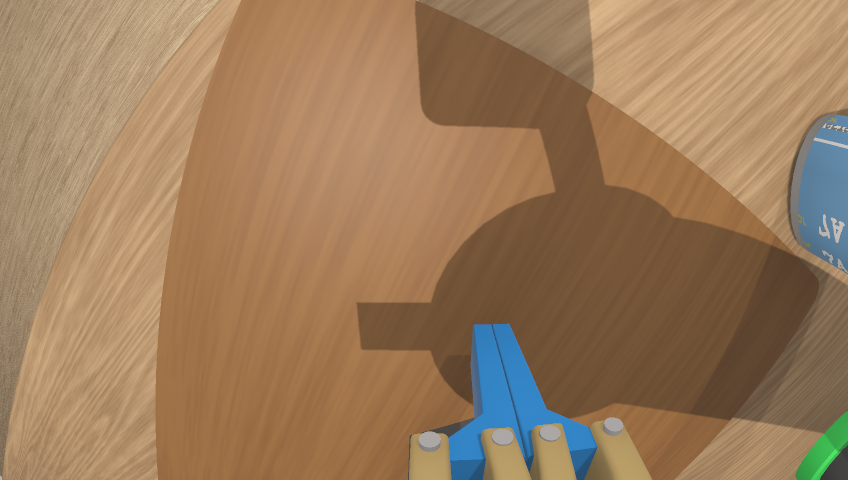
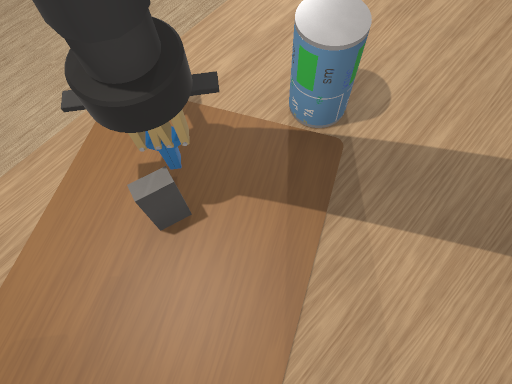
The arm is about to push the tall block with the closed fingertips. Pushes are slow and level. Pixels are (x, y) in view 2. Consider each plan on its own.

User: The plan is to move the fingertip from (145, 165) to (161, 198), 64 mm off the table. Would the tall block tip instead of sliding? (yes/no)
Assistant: yes

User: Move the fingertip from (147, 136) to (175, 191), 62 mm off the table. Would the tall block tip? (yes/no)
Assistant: yes

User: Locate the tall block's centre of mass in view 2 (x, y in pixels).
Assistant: (162, 201)
